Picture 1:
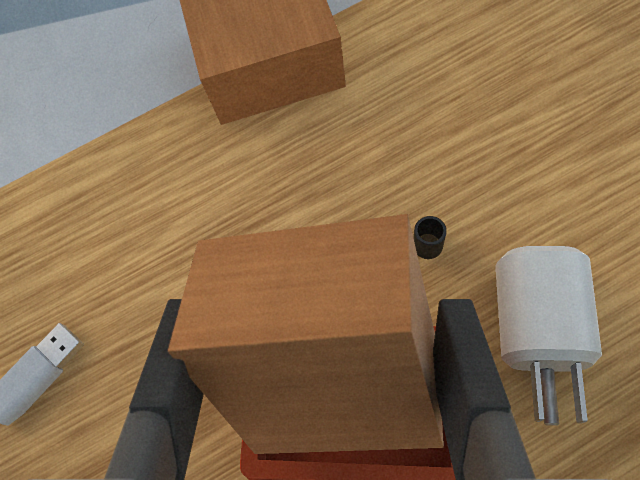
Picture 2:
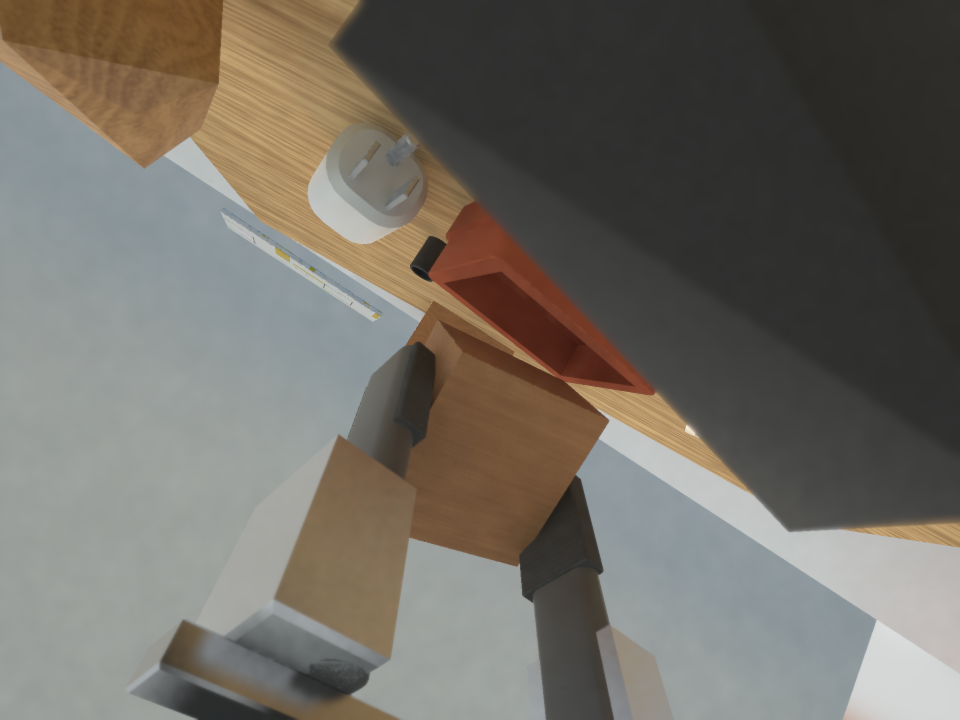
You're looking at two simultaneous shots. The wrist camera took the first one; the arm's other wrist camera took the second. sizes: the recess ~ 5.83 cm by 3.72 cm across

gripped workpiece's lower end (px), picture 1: (348, 397)
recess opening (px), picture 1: (354, 399)
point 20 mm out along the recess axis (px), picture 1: (350, 390)
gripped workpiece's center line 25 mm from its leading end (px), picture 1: (326, 353)
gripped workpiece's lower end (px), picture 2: (521, 368)
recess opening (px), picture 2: (536, 333)
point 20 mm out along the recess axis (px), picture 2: (506, 387)
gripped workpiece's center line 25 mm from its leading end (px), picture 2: (482, 435)
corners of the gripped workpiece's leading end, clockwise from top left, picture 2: (437, 319), (564, 380), (610, 420), (462, 351)
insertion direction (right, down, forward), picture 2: [0.50, -0.84, 0.21]
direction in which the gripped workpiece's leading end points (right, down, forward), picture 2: [0.48, -0.86, -0.17]
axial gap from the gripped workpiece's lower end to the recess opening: 12.5 mm
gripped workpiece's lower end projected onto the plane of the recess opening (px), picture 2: (540, 335)
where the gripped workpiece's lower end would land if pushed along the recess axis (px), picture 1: (350, 402)

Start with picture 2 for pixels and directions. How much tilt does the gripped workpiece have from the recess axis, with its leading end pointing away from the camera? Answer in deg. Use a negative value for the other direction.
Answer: -22

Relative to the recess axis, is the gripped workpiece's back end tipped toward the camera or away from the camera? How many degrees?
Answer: away, 22°

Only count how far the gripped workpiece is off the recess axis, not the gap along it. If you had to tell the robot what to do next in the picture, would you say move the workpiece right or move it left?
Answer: I'd say move it left.

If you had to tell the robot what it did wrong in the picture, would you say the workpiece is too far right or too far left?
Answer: I'd say it's too far right.

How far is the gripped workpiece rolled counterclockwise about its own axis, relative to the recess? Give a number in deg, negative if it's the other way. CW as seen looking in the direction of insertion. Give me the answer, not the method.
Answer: +2

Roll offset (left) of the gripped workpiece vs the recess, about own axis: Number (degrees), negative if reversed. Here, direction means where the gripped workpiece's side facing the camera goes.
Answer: +2

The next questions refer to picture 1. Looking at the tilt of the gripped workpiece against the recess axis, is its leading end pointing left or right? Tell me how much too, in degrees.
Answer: right, 9°

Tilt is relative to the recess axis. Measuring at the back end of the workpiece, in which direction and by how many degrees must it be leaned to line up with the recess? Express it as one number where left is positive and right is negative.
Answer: -9°
